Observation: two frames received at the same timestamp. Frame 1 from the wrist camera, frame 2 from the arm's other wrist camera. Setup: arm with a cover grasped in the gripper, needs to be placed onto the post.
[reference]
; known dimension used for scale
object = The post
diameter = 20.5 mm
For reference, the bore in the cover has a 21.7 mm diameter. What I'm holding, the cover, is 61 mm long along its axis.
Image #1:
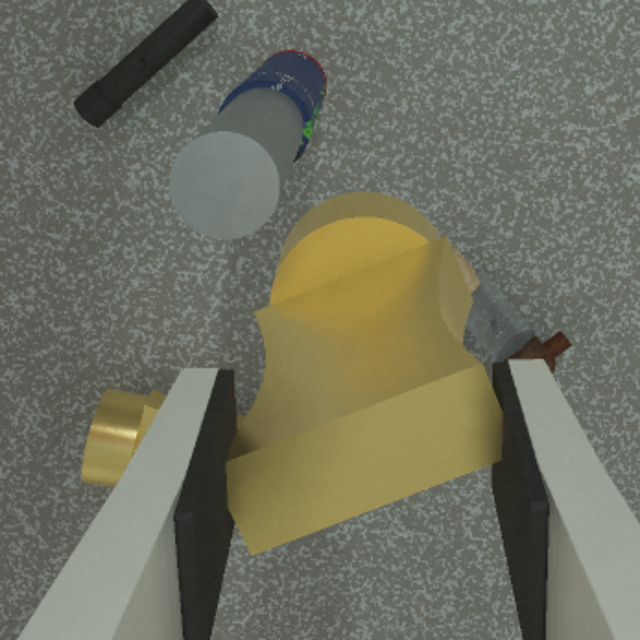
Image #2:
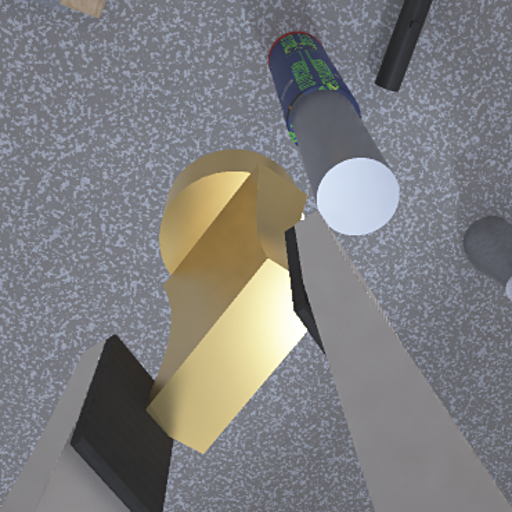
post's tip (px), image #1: (224, 185)
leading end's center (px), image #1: (363, 273)
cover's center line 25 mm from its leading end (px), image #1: (364, 331)
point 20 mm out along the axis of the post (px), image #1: (205, 213)
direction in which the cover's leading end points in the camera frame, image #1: [-0.04, -0.19, 0.98]
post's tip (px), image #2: (358, 197)
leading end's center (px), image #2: (234, 213)
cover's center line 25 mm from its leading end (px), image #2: (234, 260)
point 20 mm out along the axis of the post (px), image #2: (373, 232)
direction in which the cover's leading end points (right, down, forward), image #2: [-0.15, -0.35, 0.92]
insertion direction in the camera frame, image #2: [-0.17, -0.38, 0.91]
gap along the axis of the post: 0.006 m
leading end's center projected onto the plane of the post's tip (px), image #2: (234, 203)
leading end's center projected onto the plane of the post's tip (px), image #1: (364, 263)

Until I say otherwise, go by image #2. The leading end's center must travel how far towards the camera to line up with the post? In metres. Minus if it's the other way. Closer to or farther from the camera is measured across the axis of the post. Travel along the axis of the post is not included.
-0.007

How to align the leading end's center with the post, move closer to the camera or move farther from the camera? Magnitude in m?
0.007 m farther

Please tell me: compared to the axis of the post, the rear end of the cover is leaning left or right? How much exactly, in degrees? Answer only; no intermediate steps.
1° left

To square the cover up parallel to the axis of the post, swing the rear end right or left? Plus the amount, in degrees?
1° right

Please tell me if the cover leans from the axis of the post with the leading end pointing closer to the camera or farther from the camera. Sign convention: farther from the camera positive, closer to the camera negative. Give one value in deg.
2

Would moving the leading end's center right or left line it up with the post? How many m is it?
0.029 m right
